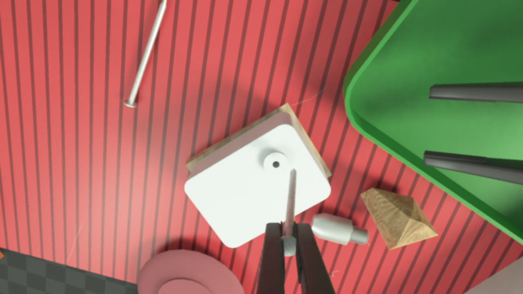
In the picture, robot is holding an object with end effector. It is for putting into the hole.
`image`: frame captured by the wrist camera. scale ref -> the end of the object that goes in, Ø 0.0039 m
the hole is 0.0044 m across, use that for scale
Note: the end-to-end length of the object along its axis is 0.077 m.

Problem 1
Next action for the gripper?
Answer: Swing the object's back end 5° right, pivoting on its tip. Move the object 10 mm left. Then guide it straight in.
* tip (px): (293, 168)
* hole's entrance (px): (276, 164)
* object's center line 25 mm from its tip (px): (292, 187)
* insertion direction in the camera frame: [0.01, -0.31, 0.95]
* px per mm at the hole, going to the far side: 1.6
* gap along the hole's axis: 8 mm
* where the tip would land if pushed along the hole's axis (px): (293, 163)
